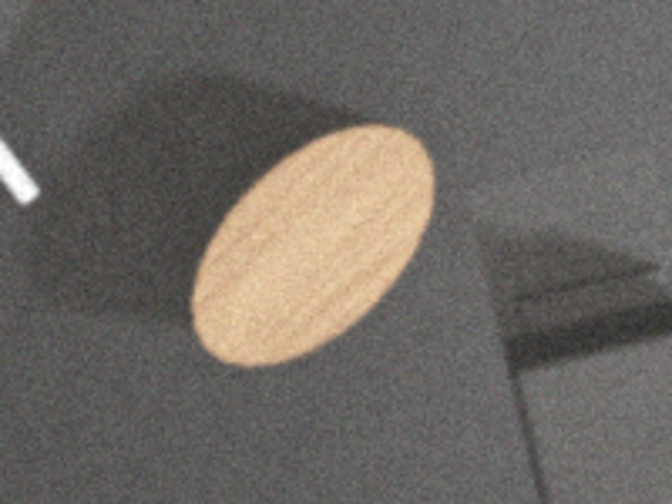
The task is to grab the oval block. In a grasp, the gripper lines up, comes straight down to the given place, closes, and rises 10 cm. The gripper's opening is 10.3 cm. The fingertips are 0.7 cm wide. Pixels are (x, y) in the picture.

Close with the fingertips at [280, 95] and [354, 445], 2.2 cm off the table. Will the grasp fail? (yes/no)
no
